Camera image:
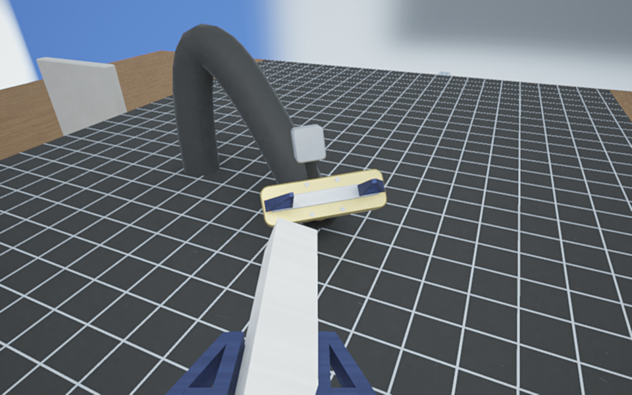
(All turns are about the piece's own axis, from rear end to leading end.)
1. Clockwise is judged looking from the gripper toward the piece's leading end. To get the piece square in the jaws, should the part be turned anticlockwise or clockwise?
Anticlockwise

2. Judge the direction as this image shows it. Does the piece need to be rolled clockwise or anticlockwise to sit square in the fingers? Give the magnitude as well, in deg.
Anticlockwise, 21°

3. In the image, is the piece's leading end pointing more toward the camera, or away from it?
Away

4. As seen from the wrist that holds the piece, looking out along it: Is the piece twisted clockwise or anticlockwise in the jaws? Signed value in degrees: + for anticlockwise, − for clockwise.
-21

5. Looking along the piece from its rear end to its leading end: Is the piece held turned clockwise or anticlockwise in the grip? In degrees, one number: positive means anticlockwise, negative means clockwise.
-21
